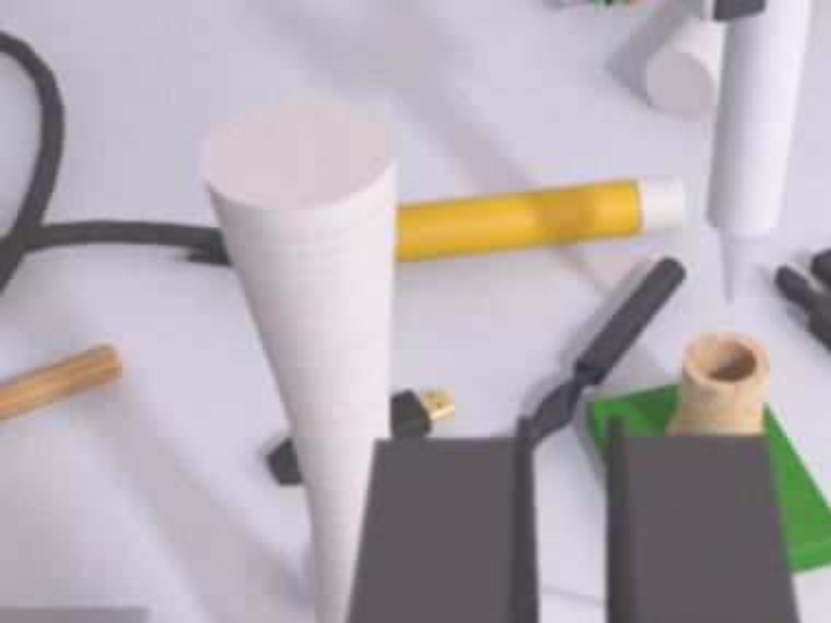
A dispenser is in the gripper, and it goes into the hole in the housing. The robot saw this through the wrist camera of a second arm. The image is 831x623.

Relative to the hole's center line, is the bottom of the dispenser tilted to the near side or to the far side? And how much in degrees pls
0 deg
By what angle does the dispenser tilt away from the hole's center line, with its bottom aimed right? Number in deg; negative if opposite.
0
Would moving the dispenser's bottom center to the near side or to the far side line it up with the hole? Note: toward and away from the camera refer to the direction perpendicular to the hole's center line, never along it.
Near side
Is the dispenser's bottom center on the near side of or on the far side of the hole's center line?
Far side
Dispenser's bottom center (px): (730, 300)
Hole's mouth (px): (726, 361)
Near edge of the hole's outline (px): (723, 382)
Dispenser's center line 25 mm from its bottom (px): (742, 207)
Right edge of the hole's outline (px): (757, 364)
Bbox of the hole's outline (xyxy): [695, 340, 757, 382]
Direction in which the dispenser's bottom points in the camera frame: [0.00, 0.70, 0.71]
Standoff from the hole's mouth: 1.2 mm
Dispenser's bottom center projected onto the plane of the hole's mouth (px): (729, 304)
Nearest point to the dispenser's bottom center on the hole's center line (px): (726, 356)
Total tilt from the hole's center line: 0 deg
